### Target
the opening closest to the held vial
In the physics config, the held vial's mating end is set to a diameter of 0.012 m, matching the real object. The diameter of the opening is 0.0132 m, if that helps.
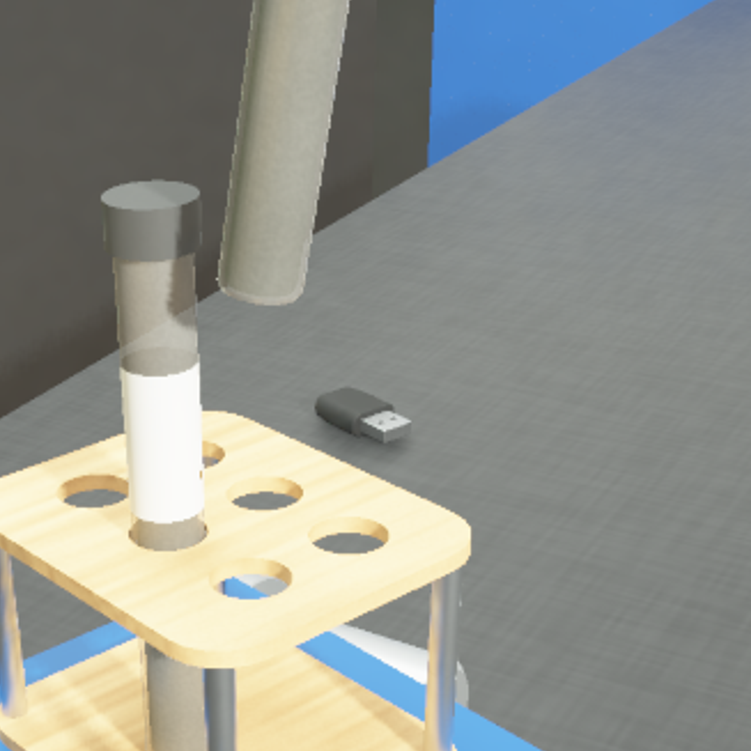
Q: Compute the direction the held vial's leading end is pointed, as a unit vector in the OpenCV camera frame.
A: [-0.11, 0.84, 0.54]

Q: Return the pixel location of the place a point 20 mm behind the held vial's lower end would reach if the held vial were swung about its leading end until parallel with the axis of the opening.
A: (256, 144)

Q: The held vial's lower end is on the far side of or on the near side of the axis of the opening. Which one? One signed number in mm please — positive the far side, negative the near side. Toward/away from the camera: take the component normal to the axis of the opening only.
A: 0

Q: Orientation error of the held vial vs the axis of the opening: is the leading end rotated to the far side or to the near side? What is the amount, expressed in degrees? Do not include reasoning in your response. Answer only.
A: 0.7° to the near side

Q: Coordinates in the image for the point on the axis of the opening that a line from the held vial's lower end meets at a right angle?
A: (244, 291)

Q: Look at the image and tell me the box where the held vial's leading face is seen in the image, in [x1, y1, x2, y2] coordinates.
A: [220, 277, 297, 305]

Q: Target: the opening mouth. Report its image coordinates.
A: (250, 578)

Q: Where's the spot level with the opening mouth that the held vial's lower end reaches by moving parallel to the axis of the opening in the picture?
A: (263, 578)

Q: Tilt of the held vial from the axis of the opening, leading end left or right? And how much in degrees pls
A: 9.0° left

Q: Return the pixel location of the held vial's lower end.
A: (259, 291)
